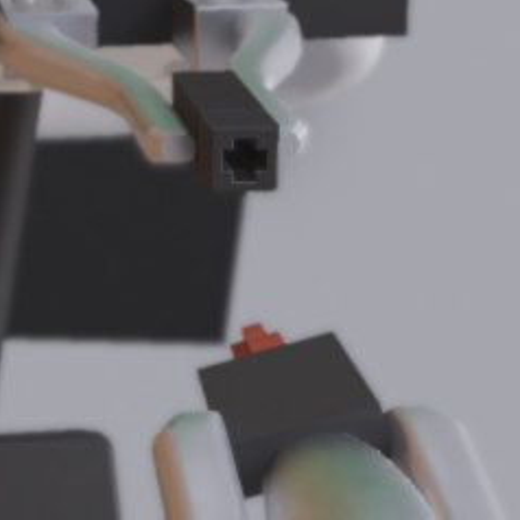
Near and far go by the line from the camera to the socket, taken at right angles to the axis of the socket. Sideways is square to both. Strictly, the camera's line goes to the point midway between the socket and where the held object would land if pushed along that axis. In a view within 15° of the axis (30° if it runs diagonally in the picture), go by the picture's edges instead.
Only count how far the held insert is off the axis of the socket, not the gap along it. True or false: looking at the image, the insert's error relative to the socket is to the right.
False
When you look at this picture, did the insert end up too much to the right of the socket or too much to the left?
left
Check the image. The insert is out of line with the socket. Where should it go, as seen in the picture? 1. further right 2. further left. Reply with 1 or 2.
1
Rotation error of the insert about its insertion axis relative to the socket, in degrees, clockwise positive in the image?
-16
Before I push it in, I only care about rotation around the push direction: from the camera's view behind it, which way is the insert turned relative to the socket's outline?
Counterclockwise
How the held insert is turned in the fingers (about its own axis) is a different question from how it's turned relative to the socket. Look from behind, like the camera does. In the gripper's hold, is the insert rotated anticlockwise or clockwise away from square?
It's rotated anticlockwise by 16 degrees.
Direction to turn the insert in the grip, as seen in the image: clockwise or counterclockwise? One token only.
clockwise
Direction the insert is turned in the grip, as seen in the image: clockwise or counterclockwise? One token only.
counterclockwise
